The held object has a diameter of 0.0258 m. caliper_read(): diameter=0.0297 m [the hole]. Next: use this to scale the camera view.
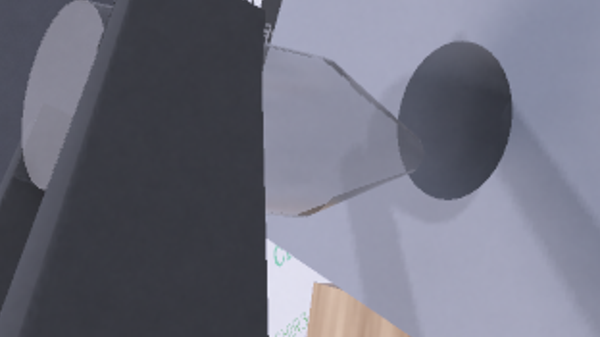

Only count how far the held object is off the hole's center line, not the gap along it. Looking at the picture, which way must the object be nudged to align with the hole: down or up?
Up

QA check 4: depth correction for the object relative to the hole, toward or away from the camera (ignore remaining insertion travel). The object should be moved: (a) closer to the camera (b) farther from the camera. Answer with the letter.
b

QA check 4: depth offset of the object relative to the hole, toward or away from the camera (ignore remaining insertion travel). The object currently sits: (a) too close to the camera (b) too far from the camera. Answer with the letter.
a

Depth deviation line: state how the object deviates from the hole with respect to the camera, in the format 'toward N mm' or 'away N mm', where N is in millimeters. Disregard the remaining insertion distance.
toward 4 mm
